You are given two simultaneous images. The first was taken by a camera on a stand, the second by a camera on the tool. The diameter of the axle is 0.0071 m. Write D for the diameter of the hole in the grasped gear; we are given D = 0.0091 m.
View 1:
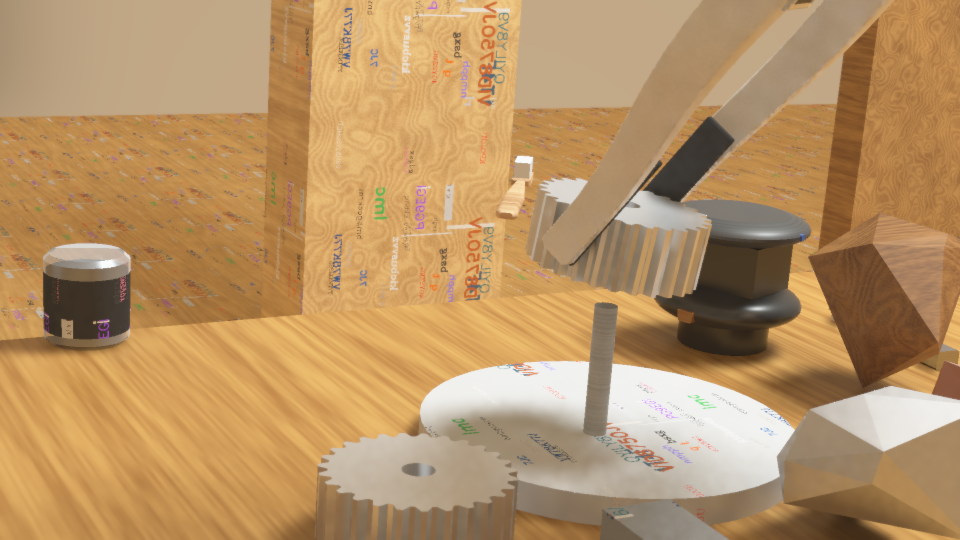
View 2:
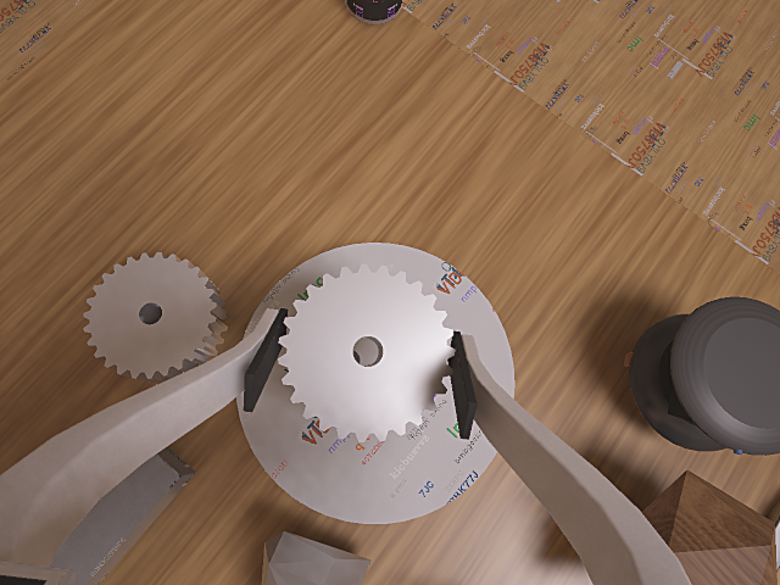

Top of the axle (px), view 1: (606, 305)
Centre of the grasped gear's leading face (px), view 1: (610, 267)
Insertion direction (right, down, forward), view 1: [-0.07, 0.96, 0.25]
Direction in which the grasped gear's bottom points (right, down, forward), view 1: [-0.20, 0.94, 0.27]
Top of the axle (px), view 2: (349, 359)
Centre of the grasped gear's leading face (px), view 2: (364, 352)
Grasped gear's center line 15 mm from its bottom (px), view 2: (367, 351)
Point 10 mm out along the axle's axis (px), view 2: (349, 356)
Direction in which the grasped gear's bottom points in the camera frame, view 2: [-0.09, 0.12, 0.99]
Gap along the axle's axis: 10.5 mm
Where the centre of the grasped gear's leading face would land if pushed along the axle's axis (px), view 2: (364, 356)
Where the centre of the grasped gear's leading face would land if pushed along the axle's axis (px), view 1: (607, 300)

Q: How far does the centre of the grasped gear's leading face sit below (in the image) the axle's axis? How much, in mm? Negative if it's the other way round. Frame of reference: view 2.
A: -1.3

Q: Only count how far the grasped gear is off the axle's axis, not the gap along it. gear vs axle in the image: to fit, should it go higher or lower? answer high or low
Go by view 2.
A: low

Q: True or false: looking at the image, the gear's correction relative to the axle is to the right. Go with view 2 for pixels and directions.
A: False

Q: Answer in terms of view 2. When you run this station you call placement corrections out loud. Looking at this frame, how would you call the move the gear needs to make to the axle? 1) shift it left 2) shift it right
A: 1

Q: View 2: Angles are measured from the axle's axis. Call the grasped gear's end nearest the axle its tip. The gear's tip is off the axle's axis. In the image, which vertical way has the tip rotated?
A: Up
